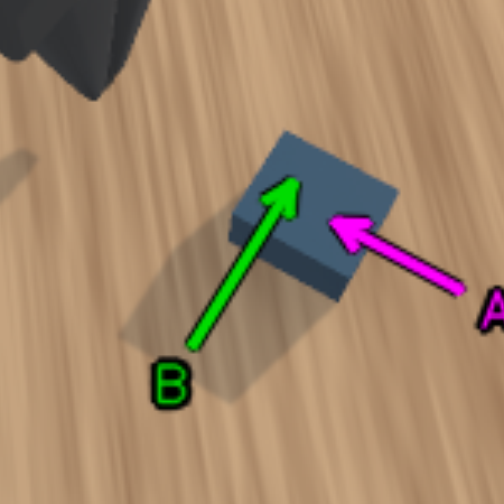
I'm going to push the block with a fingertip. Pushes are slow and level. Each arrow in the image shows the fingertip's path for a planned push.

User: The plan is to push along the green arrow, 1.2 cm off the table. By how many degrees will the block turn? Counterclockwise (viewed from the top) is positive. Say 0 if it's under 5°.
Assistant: -49
